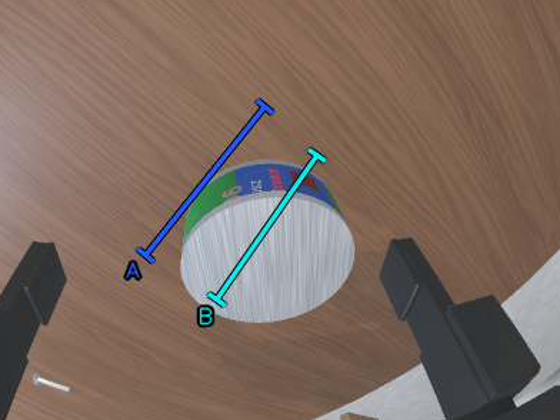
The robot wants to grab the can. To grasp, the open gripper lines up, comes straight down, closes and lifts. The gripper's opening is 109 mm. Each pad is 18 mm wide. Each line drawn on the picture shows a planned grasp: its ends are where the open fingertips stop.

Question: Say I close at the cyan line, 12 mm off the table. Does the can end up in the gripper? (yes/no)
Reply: yes
